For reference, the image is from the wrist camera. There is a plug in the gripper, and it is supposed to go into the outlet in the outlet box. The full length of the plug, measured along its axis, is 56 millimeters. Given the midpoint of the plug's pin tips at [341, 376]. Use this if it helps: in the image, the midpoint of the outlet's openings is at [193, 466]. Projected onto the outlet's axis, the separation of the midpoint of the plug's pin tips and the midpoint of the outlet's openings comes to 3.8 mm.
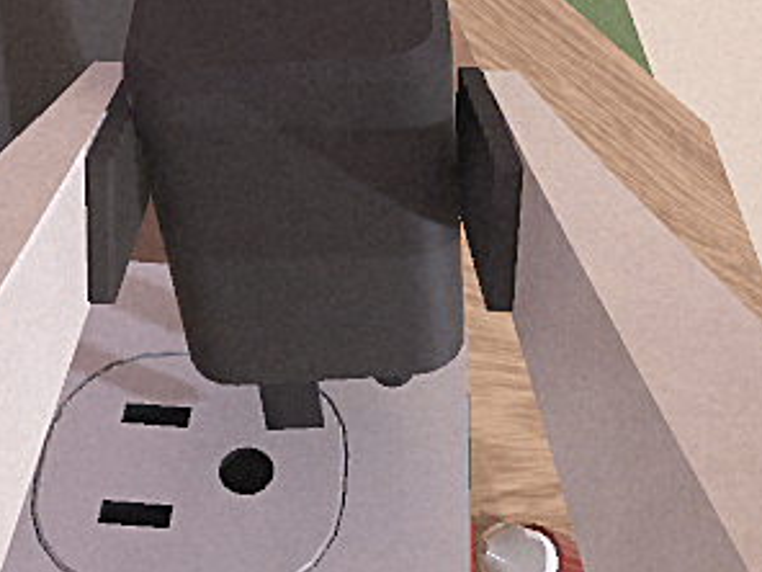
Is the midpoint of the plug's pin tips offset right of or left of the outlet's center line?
right
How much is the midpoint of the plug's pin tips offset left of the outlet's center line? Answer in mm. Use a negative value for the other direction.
-16.6
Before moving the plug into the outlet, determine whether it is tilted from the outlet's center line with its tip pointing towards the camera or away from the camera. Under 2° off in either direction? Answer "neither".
neither
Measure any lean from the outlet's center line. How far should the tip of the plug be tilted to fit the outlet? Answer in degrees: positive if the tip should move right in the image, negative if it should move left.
-7°
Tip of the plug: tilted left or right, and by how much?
Right by 7°
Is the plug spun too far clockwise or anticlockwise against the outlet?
anticlockwise
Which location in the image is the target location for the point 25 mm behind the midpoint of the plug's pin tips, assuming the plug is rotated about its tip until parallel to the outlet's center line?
[350, 218]
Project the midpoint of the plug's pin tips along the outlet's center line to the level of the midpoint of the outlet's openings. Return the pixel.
[340, 397]
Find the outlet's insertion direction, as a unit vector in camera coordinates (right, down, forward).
[-0.03, 0.79, 0.61]
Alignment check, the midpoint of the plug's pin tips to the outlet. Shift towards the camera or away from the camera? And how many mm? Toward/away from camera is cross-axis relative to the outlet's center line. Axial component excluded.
9.0 mm towards
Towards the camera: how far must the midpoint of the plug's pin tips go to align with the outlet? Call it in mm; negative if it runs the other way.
+9.0
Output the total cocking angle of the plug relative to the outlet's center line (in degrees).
7
